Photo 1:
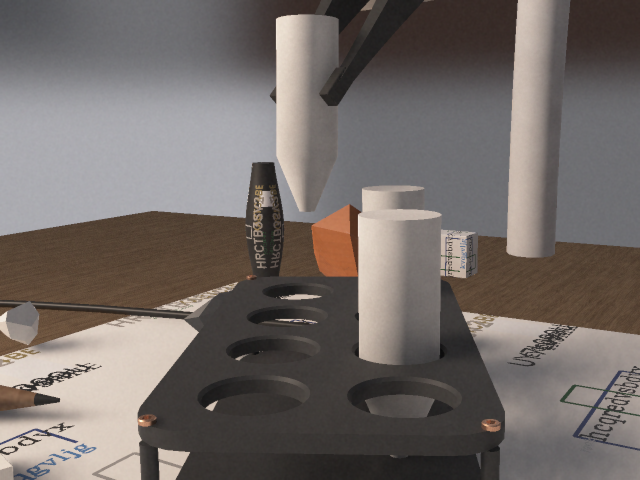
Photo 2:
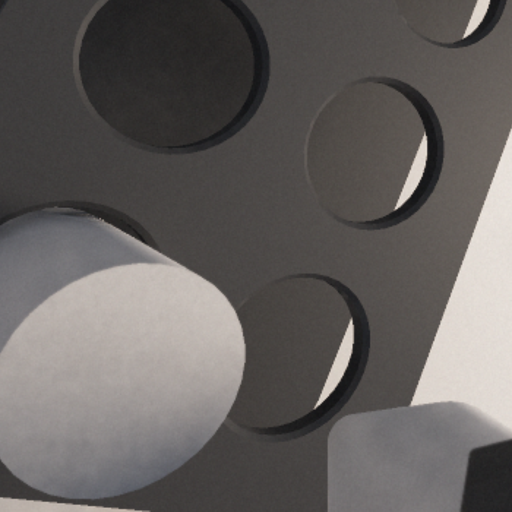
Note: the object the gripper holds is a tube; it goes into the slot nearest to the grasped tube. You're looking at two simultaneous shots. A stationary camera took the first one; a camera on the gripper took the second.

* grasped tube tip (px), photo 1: [307, 211]
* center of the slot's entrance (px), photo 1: [297, 290]
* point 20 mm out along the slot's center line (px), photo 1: [297, 248]
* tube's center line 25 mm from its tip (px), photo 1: [307, 157]
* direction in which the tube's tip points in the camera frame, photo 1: [0.00, 0.99, 0.12]
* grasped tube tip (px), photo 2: [348, 436]
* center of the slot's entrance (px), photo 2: [294, 356]
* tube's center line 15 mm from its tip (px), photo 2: [390, 474]
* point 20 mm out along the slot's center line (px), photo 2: [337, 384]
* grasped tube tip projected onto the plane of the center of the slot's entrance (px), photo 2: [264, 374]
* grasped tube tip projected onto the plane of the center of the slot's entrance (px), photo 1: [308, 288]

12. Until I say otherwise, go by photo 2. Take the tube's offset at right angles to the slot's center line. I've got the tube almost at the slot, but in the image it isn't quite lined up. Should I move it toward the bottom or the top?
top

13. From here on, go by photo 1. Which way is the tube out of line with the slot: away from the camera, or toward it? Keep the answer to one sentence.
It is out of line away from the camera.
